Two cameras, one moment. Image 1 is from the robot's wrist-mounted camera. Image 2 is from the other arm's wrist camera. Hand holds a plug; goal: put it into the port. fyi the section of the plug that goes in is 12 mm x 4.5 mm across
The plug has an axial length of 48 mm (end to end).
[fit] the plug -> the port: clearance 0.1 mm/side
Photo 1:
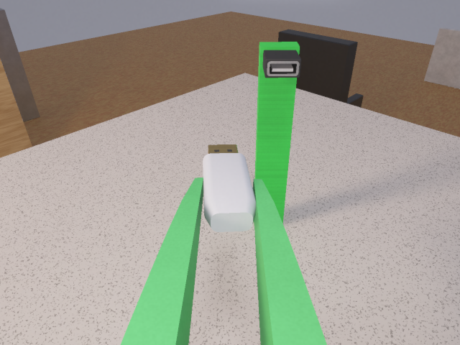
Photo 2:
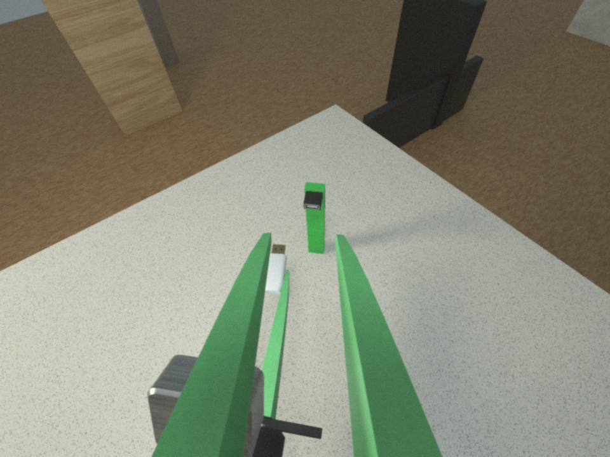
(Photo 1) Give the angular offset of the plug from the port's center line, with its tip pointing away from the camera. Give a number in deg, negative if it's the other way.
+1

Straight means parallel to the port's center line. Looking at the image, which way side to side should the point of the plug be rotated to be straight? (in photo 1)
Right

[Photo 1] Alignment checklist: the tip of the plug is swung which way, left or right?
left

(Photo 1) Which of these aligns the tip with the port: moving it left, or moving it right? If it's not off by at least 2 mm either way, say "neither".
right

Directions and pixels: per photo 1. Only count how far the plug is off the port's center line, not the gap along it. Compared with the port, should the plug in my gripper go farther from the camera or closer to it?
It should go closer to the camera.

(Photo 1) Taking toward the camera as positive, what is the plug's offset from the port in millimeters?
-20 mm

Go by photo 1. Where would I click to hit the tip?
(222,149)

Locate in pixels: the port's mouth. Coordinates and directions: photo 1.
(283,68)

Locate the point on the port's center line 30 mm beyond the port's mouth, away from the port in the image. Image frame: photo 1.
(291,93)

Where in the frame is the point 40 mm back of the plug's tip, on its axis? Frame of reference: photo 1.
(229,205)

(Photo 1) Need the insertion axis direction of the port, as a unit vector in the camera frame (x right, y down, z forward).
[0.01, -0.55, 0.83]

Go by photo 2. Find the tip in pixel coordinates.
(279,245)

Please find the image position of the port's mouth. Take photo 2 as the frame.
(311,206)

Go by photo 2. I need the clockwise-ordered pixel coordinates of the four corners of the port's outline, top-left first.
(305,204), (318,205), (318,209), (305,207)

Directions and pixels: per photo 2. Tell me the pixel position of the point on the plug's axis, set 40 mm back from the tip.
(273,283)

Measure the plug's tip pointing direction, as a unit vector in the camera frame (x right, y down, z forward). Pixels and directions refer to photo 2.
[0.07, -0.79, 0.60]

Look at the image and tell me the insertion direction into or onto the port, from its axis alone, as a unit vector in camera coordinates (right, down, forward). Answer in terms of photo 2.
[0.16, -0.81, 0.57]

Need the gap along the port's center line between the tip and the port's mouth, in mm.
31 mm

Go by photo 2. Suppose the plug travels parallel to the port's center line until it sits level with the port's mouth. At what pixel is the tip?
(285,219)

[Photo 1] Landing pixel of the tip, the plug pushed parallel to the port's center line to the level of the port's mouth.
(224,117)
